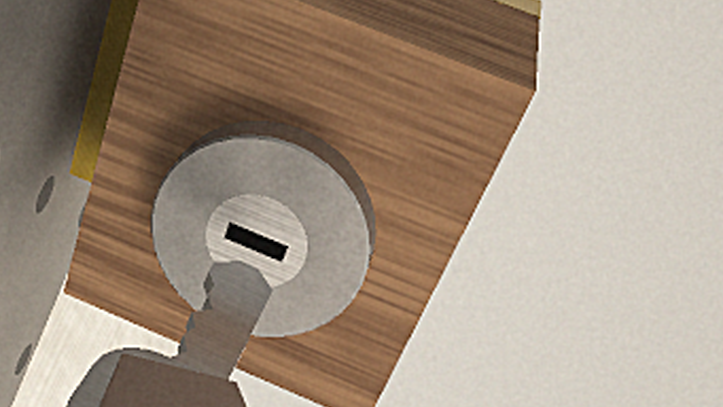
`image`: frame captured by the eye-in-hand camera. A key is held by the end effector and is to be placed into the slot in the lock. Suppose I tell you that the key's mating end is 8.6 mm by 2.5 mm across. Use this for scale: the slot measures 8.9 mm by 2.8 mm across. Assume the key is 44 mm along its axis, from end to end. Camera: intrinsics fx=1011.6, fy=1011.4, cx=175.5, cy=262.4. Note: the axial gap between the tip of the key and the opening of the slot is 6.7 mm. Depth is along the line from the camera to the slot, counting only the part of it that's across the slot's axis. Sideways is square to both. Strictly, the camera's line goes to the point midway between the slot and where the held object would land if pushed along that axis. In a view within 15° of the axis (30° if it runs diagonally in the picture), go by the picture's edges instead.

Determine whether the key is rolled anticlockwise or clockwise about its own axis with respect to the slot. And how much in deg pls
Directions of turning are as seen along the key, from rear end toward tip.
Clockwise, 3°

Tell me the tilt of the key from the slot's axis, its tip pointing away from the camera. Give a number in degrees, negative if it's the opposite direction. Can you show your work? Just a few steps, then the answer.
Tip at (246, 271)
20 mm back along its center line: (199, 355)
If it were straight, that would be at (203, 349)
The difference has a component of 6.9 px further from the camera
At about 6.7 px/mm, that's 6.9 / 6.7 = 1.0 mm
Its rear end leans asin(1.0 / 20) = 3° that way, so its tip points nearer to the camera
=> -3

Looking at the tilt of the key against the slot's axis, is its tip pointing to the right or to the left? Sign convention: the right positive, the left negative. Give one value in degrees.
0
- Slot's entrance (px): (255, 242)
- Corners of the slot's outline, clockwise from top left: (229, 221), (288, 246), (282, 262), (223, 237)
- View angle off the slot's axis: 30°
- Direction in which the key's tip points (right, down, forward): [0.33, -0.49, 0.80]
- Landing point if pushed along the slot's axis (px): (258, 249)
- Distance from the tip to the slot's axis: 1.2 mm
